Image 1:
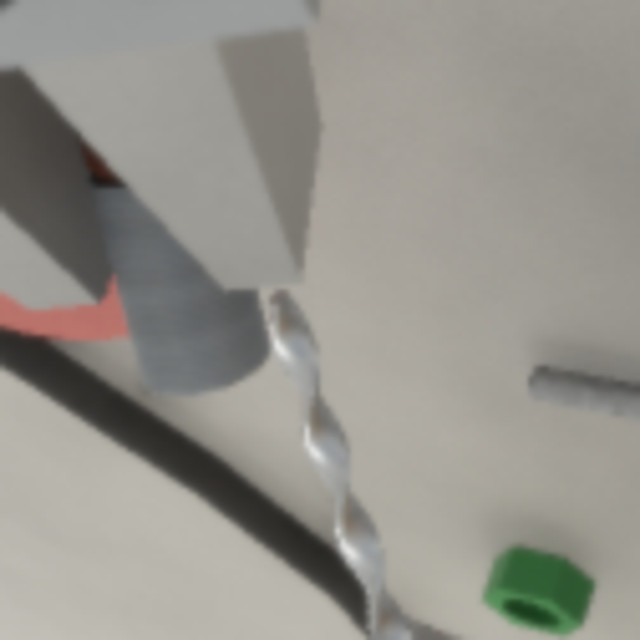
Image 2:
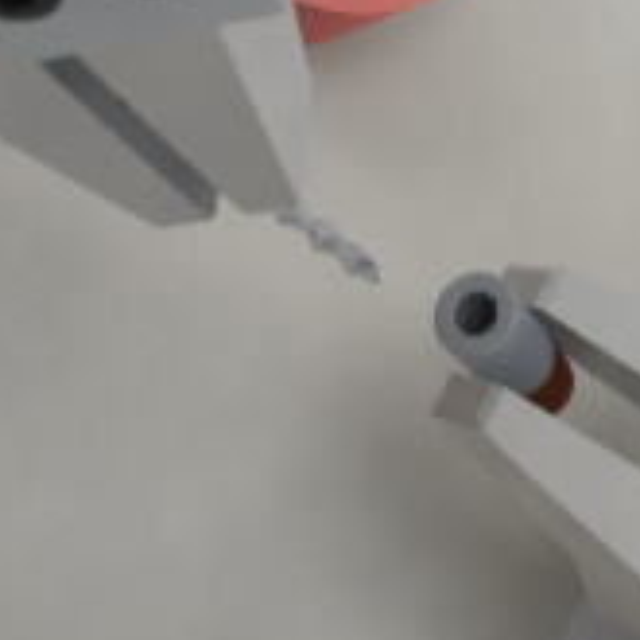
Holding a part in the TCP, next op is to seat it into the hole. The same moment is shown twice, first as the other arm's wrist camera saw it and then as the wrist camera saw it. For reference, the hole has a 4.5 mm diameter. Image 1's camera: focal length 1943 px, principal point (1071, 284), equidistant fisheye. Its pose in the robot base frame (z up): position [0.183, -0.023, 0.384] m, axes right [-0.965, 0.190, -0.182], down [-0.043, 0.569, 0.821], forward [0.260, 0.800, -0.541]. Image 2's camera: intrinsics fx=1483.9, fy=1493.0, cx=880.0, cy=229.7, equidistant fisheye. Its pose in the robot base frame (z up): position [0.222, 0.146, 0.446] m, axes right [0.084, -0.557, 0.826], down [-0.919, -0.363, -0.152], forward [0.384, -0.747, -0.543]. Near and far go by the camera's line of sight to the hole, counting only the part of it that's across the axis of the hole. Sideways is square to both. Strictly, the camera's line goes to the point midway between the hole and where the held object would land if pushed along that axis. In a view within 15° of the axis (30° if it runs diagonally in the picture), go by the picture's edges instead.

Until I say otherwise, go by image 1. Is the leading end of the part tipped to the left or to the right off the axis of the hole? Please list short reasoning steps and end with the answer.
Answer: Leading end at (279, 296)
20 mm back along its center line: (361, 551)
If it were straight, that would be at (343, 546)
The difference has a component of 15.5 px to the right
At about 13.47 px/mm, that's 15.5 / 13.47 = 1.2 mm
Its back end leans asin(1.2 / 20) = 3° that way, so its leading end points to the left
Final answer: left
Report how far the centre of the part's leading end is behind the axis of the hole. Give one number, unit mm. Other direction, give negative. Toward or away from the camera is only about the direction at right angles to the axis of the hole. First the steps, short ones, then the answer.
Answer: Image 1: leading end at (279, 296), hole at (208, 368)
Image 2: leading end at (368, 273), hole at (474, 312)
Let g be the gap along the axis, d the offset away from image 1's camera, and s the offset to the right in image 1
s ≈ 5.8 mm
In image 1 it looks -3.4 mm out along the axis: 0.93 g - 0.37 d + 0.01 s = -3.4
In image 2 it looks 9.9 mm out along the axis: 0.45 g + 0.89 d + 0.03 s = 9.9
Solving: g = 0.5 mm, d = 10.7 mm
Final answer: 10.7
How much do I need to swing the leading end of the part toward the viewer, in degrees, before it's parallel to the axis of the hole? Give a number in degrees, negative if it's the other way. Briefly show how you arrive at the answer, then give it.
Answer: Leading end at (279, 296)
20 mm back along its center line: (361, 551)
If it were straight, that would be at (343, 546)
The difference has a component of 10.6 px toward the viewer
At about 6.51 px/mm, that's 10.6 / 6.51 = 1.6 mm
Its back end leans asin(1.6 / 20) = 5° that way, so its leading end points away from the viewer
Final answer: 5
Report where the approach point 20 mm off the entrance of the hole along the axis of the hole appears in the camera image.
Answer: (284, 633)
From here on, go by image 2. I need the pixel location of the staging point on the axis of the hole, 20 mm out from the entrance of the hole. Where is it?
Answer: (405, 232)
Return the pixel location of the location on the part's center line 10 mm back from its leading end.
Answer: (331, 244)
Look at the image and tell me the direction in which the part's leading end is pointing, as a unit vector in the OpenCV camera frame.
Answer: [0.04, 0.30, 0.95]
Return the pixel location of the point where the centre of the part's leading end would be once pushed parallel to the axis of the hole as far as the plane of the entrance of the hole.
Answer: (370, 275)
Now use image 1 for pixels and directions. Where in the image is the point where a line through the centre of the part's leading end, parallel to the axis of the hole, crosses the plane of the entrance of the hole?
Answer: (277, 289)
